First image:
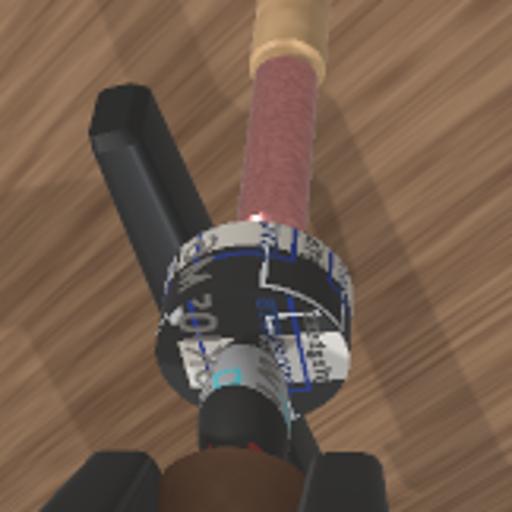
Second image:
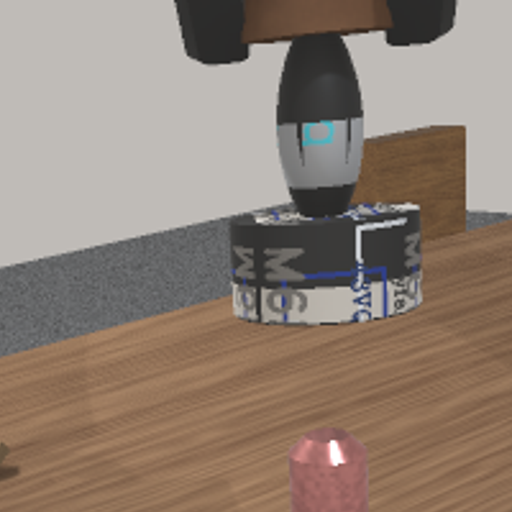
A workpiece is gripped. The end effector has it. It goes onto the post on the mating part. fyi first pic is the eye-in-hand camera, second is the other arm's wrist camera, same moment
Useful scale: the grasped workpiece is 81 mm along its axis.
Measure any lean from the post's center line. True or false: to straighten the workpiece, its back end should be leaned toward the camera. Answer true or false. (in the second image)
true

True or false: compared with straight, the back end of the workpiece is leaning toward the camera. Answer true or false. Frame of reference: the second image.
false

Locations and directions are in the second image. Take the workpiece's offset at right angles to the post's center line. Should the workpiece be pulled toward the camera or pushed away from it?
pulled
